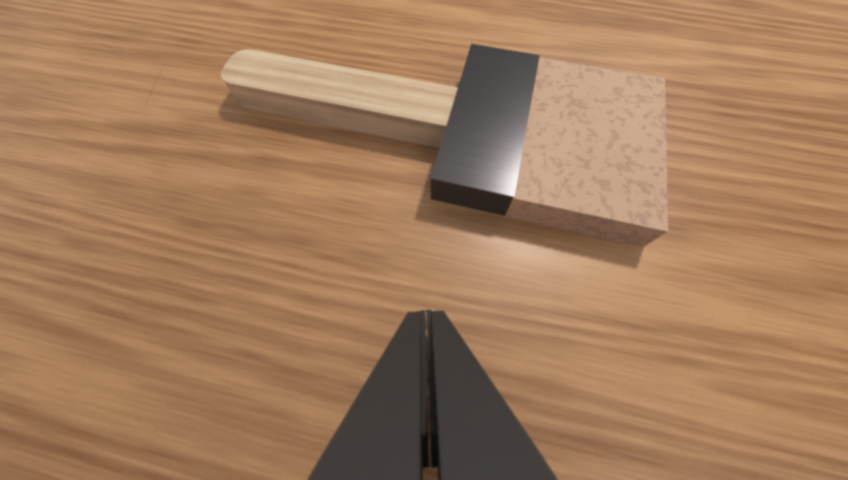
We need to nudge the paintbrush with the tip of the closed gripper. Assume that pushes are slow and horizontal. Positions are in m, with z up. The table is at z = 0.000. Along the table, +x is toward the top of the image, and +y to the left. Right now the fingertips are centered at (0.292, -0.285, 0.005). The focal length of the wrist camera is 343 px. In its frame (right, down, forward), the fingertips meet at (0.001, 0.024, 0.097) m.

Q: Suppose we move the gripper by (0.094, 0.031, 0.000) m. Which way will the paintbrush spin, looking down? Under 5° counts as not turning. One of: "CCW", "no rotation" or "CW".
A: CW

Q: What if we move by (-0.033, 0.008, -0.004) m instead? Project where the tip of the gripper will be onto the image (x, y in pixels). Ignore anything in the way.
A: (395, 460)

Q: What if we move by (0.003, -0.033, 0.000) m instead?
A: (543, 313)
